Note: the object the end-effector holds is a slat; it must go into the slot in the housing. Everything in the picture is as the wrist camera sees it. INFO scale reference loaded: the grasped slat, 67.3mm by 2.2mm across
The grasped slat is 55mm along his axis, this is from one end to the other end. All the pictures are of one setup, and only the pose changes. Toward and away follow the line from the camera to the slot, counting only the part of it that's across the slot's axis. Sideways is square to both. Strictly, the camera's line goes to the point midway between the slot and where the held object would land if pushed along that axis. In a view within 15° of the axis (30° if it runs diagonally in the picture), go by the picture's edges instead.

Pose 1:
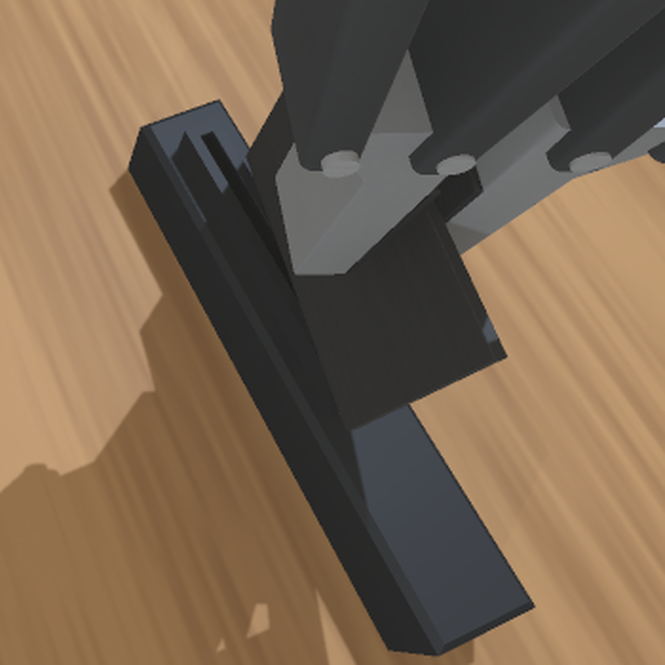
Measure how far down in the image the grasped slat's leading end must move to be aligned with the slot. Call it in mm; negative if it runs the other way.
-8.2
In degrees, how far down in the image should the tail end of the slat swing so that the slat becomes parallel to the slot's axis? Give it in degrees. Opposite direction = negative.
0
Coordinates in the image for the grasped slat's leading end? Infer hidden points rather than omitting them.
(296, 282)
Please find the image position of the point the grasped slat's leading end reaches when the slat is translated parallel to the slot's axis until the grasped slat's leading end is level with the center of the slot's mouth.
(294, 284)
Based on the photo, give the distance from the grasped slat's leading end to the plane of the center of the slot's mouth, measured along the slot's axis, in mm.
0.9 mm

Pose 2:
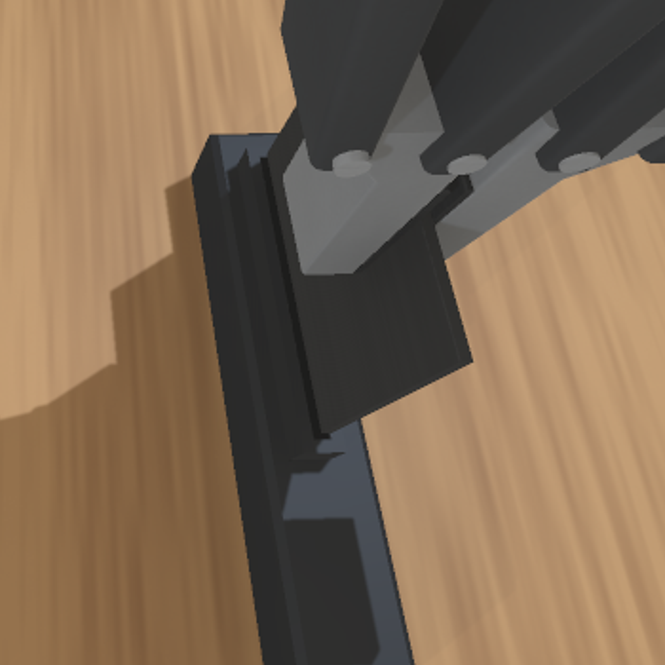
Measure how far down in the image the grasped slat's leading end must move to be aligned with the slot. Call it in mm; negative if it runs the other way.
0.0
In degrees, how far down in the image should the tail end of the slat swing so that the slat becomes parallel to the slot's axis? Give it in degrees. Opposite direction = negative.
0
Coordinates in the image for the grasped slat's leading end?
(296, 282)
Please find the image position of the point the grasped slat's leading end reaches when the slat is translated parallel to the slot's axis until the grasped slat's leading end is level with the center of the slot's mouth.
(292, 286)
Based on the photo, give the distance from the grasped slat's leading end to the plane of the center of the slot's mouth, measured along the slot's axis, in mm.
2.6 mm

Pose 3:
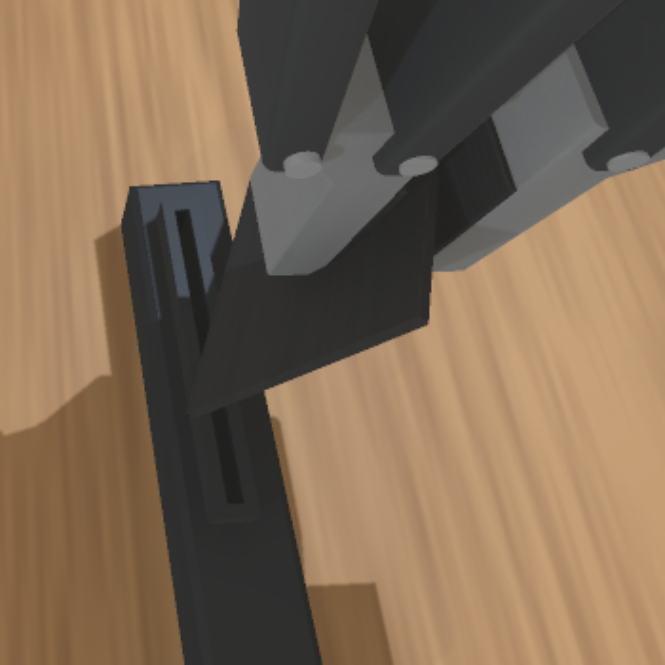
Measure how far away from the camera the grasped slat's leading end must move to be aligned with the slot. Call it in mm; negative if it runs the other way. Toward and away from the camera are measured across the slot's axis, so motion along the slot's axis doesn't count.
-10.7
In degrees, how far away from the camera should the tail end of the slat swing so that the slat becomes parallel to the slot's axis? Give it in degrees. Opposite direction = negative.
-18
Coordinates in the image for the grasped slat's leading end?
(224, 285)
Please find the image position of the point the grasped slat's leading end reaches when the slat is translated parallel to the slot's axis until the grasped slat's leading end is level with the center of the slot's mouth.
(216, 299)
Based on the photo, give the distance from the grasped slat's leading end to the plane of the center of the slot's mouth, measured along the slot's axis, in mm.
8.6 mm

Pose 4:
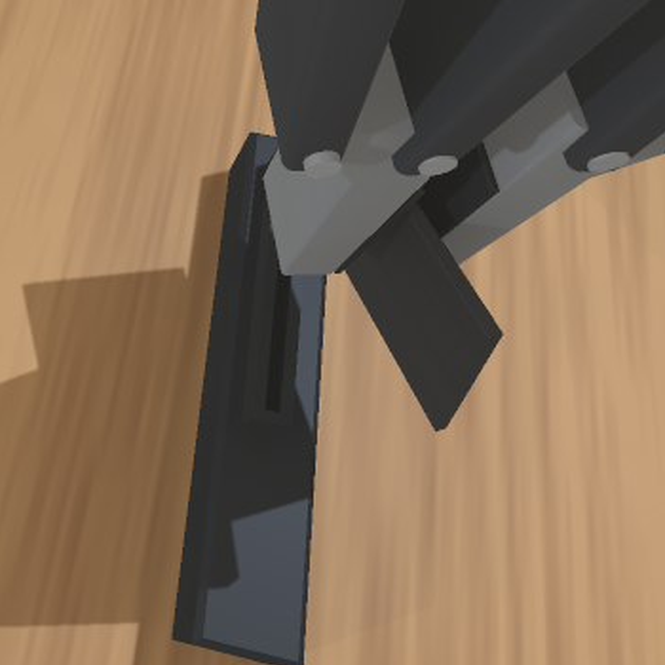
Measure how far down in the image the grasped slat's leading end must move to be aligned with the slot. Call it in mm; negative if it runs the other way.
-9.8
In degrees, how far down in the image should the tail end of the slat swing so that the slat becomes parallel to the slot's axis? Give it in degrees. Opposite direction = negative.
+4
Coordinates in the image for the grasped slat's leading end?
(359, 288)
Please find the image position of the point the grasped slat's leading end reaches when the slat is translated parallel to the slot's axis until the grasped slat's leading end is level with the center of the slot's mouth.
(330, 313)
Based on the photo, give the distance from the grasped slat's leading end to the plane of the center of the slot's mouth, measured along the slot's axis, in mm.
17.7 mm

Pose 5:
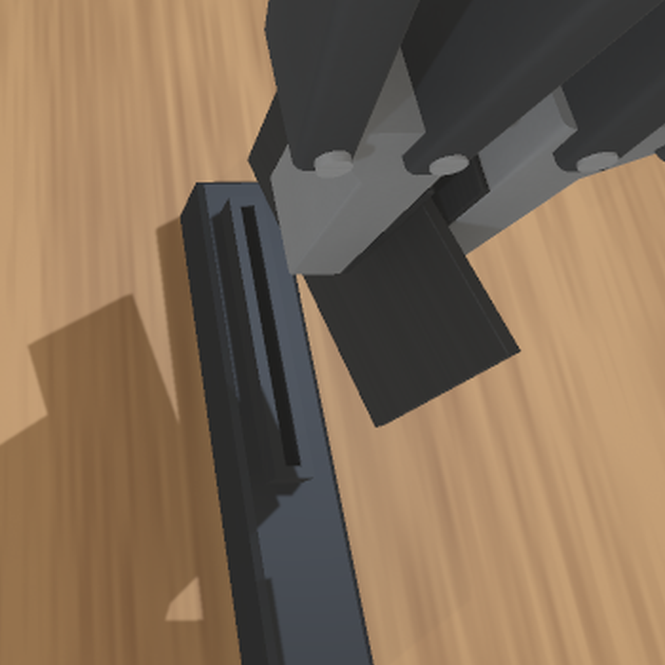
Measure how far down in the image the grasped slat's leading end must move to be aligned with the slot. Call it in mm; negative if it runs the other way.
+2.0
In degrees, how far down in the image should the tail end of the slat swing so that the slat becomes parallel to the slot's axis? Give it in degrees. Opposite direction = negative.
0
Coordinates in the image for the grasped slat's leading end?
(310, 282)
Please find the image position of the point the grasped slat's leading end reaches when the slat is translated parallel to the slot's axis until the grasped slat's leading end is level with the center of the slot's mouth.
(274, 318)
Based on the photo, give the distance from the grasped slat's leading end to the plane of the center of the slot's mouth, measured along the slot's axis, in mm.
26.2 mm

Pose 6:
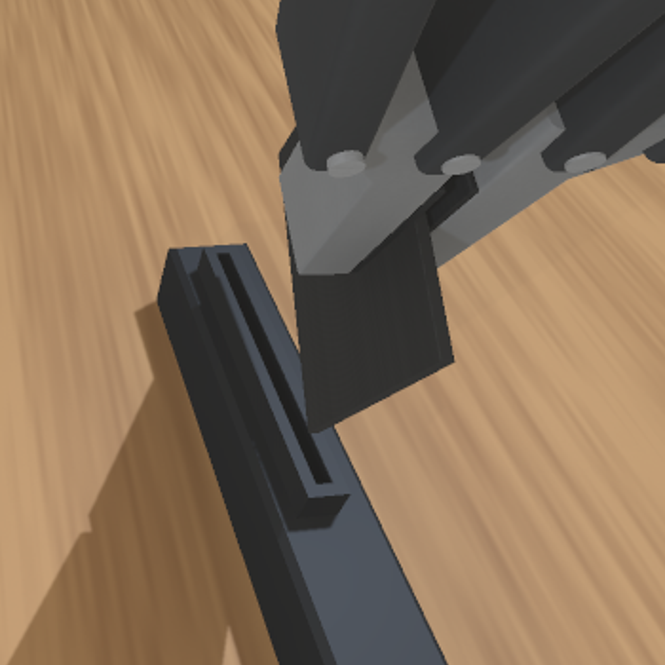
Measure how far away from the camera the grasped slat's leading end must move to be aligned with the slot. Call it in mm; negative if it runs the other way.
-3.9
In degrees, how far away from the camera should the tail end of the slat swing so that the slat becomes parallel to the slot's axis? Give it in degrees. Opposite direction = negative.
+19
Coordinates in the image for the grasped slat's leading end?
(296, 282)
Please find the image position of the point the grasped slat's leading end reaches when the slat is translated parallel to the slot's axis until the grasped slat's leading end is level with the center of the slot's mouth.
(272, 342)
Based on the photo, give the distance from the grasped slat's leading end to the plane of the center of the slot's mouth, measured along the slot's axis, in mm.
21.7 mm

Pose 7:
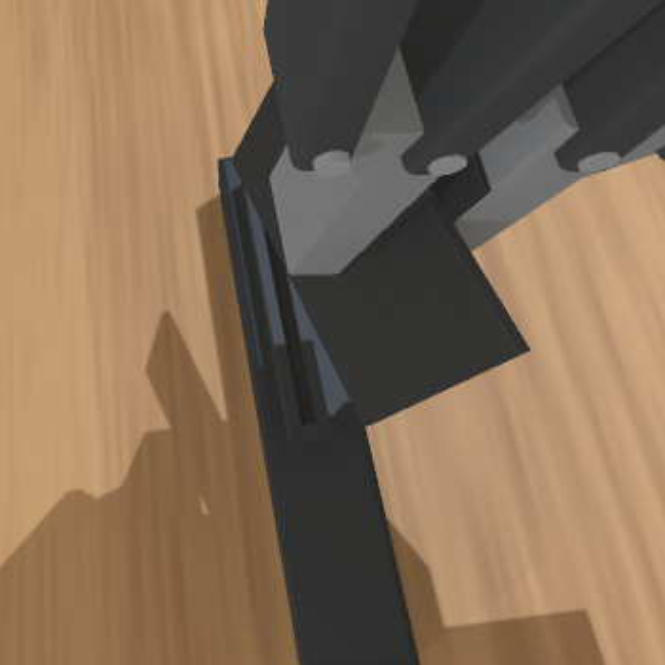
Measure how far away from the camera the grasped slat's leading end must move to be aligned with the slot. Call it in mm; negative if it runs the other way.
+7.2
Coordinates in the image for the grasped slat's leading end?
(296, 282)
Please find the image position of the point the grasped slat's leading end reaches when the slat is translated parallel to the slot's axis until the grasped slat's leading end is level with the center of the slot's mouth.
(290, 318)
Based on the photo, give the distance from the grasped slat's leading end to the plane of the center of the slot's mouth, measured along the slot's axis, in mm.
24.6 mm

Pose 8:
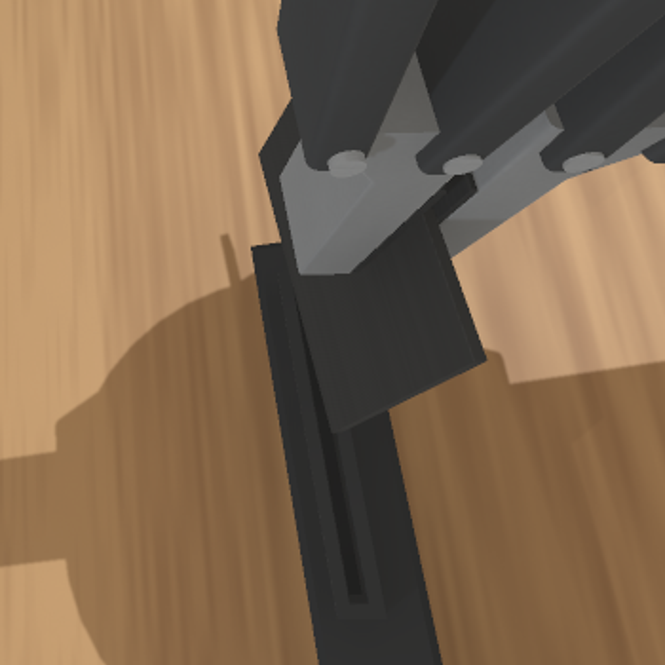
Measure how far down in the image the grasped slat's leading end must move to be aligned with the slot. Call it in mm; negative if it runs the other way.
+32.1
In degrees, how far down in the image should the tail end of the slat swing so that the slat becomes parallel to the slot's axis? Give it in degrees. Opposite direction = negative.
+5
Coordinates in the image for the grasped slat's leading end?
(296, 282)
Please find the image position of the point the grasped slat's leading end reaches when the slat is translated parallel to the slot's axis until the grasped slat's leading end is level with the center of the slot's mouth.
(296, 289)
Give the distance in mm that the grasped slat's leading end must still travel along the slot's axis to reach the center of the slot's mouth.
Unclear from nearly end-on: about 0 to 20 mm. A side view would help.
